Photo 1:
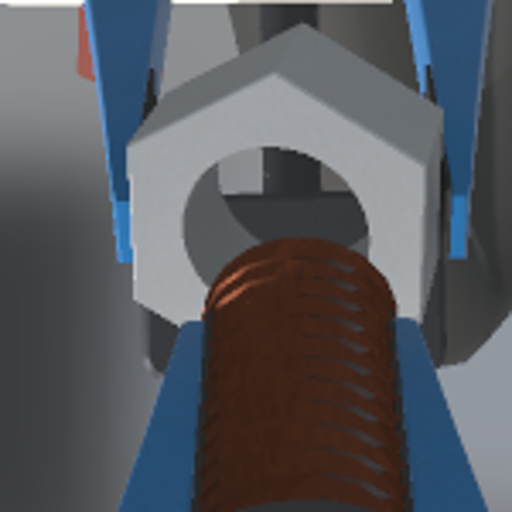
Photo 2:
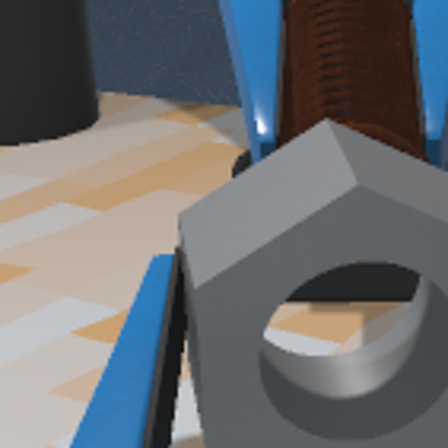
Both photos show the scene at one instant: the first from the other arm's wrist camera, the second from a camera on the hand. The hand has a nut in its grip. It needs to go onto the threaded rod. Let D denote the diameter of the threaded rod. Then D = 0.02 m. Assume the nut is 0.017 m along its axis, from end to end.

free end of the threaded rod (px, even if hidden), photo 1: (299, 315)
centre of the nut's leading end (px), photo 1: (275, 236)
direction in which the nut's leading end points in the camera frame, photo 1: [-0.16, 0.43, -0.89]
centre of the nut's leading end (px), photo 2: (329, 274)
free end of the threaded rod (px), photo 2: (351, 199)
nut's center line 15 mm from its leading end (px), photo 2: (357, 343)
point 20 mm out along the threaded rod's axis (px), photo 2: (353, 299)
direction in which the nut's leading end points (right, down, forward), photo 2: [-0.19, -0.42, 0.89]
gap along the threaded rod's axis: 14 mm
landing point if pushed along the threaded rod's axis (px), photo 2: (329, 205)
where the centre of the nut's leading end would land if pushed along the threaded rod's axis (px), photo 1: (274, 309)

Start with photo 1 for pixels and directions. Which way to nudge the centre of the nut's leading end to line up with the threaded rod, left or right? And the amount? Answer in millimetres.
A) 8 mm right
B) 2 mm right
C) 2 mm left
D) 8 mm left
B

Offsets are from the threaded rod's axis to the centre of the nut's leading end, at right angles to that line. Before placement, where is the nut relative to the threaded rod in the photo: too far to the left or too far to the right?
It's too far to the left.

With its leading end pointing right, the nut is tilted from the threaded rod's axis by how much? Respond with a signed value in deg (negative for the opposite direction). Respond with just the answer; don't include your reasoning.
-11

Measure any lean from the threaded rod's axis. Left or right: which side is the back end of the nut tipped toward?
Right

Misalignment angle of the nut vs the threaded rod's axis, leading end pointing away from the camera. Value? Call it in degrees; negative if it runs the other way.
-6

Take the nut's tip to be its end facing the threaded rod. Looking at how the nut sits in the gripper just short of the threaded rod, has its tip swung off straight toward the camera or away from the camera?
Its tip has swung 6° toward the camera.
